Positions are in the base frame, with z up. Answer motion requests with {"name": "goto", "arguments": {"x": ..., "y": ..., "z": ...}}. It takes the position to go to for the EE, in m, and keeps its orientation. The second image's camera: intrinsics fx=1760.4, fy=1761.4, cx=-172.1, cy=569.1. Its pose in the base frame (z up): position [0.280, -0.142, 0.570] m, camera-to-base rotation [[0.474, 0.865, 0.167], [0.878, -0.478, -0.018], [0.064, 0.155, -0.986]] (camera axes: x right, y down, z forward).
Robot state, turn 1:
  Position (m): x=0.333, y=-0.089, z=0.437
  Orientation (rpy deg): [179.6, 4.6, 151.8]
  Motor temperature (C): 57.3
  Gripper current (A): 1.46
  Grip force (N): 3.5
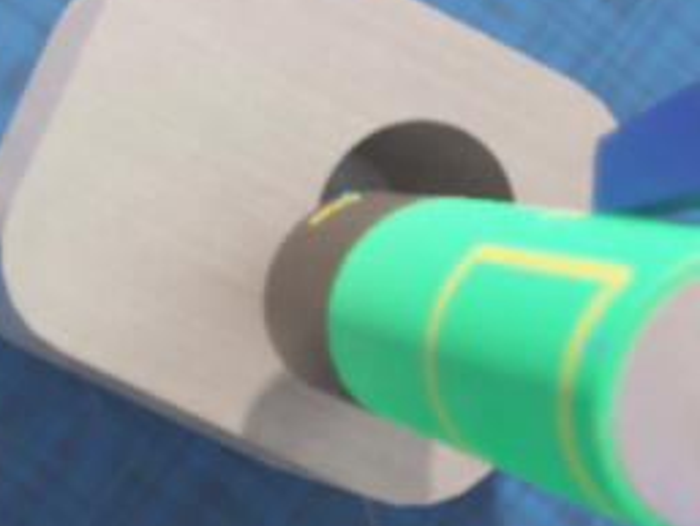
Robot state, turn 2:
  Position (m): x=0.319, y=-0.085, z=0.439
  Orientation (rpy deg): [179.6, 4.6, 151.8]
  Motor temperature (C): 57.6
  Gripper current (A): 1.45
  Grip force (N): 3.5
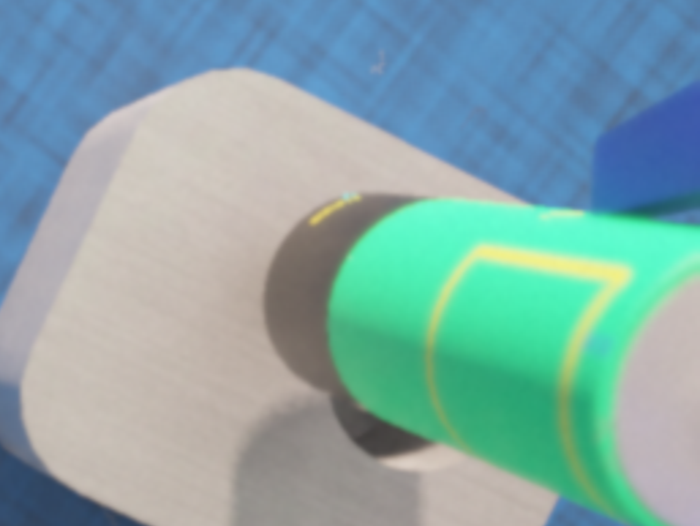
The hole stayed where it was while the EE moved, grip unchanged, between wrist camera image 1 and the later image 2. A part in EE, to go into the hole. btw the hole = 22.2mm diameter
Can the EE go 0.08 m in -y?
{"name": "goto", "arguments": {"x": 0.319, "y": -0.165, "z": 0.439}}
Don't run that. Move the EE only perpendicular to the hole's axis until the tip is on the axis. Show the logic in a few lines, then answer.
Now at x=0.319, y=-0.085, z=0.439
Move by x=0.012, y=0.006, z=0.000
x: 0.319 + 0.012 = 0.331
y: -0.085 + 0.006 = -0.079
z: 0.439 + 0.000 = 0.439
Answer: {"name": "goto", "arguments": {"x": 0.331, "y": -0.079, "z": 0.439}}
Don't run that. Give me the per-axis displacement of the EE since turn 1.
x=-0.014, y=0.004, z=0.002
